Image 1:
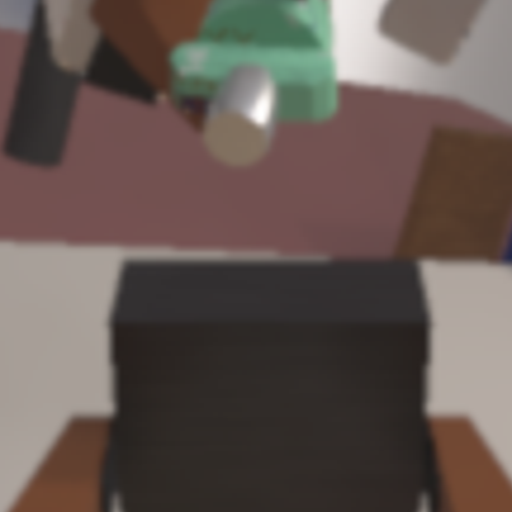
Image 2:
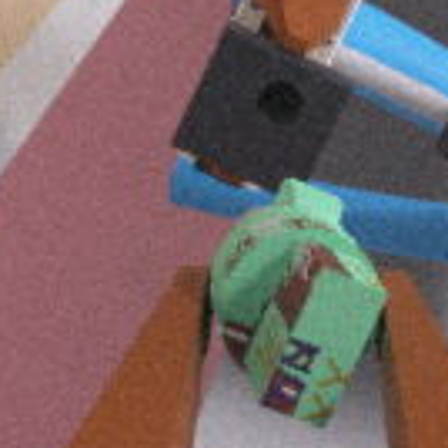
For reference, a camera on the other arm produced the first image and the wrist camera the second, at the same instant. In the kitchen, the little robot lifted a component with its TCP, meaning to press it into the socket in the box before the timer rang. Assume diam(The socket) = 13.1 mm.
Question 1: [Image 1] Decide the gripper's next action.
Tilt the component's tail end 8° to the left and 9° further from the camera, pivoting on its tip. Shift the component 12.7 mm to the right and 3.1 mm further from the camera. Then guide it straight in.
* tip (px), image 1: (235, 138)
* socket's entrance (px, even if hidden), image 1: (314, 367)
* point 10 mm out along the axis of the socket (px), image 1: (312, 327)
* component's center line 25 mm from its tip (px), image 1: (257, 70)
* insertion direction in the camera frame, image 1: [-0.01, 0.41, -0.91]
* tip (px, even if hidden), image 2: (260, 235)
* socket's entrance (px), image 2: (280, 104)
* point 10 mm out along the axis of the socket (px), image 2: (279, 112)
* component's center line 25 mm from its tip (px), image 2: (283, 275)
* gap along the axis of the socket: 68.1 mm
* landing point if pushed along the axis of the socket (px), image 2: (271, 148)
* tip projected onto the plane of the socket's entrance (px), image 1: (219, 346)
